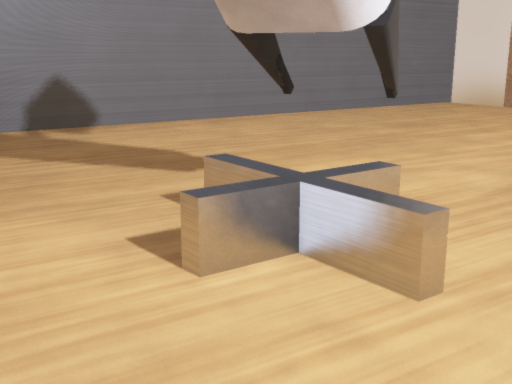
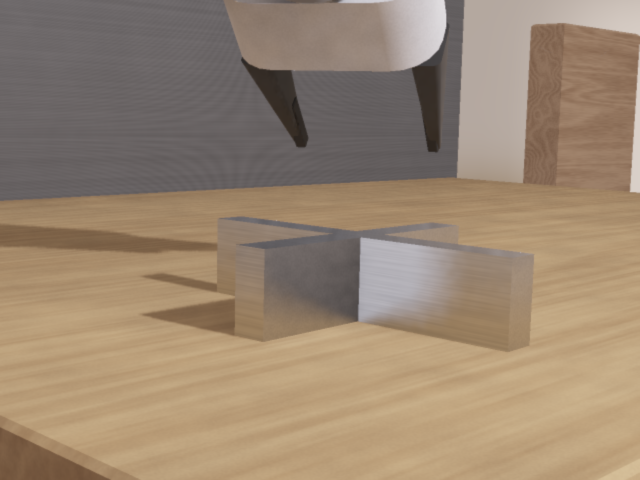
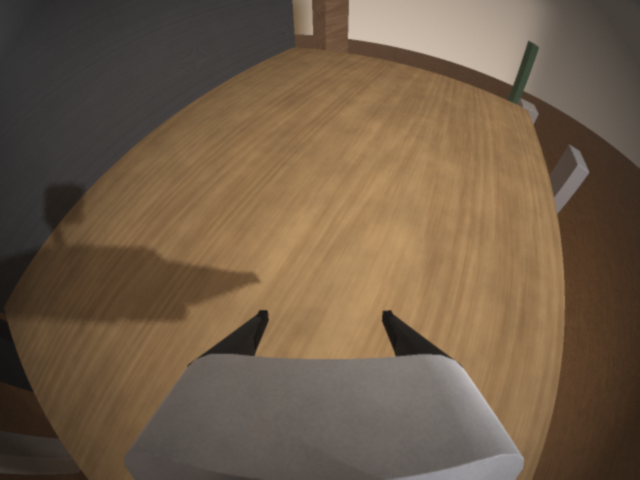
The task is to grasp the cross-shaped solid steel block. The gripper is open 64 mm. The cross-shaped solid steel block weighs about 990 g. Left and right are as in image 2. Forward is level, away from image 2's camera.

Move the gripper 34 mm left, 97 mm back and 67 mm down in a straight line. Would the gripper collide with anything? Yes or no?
Yes
